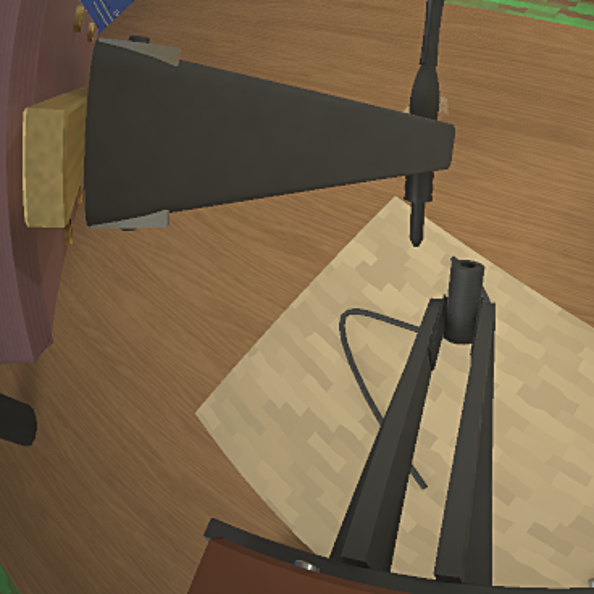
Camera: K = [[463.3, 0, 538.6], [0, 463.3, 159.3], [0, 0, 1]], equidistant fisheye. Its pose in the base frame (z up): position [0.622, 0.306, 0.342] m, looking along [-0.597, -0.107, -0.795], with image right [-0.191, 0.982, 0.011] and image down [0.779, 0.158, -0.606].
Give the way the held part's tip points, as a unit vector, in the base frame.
[0.74, 0.06, -0.68]
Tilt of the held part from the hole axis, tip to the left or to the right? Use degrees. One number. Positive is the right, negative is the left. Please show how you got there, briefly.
Tip at [416, 246]
50 mm back along its center line: [425, 93]
If it were straight, that would be at [435, 94]
The difference has a component of 9.6 px to the left
At about 3.11 px/mm, that's 9.6 / 3.11 = 3.1 mm
Its tail end leans asin(3.1 / 50) = 4° that way, so its tip points to the right
Answer: 4
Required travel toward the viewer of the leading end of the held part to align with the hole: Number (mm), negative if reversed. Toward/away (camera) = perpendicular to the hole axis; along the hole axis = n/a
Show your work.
Tip at [416, 246], hole at [468, 265]
Gap along the axis ≈ 2.6 mm
Pushed straight in, it lands at [415, 253]
Its miss has a component of 4.5 px away from the viewer
Scale that way ≈ 0.94 px/mm
Offset = 4.5 / 0.94 = 4.8 mm
Answer: 4.8
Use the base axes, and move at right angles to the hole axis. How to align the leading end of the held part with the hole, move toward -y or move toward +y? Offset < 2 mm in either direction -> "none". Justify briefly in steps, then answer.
Move to the right ≈ 17.6 mm, along [-0.19, 0.96, -0.22]
Move away from the viewer ≈ -4.8 mm, along [-0.63, -0.29, -0.72]
y: 17.6 × 0.96 + -4.8 × -0.29 = 18.3 mm
Answer: +y
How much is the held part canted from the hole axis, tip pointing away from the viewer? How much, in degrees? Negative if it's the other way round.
0
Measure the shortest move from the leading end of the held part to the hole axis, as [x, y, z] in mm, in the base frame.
[-0.3, 18.3, -0.3]
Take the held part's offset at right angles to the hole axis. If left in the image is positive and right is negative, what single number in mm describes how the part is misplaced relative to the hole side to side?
+17.6 mm
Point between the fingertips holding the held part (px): [435, 142]
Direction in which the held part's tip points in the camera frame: [-0.09, 0.99, 0.09]
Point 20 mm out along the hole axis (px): [475, 205]
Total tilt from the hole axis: 4°
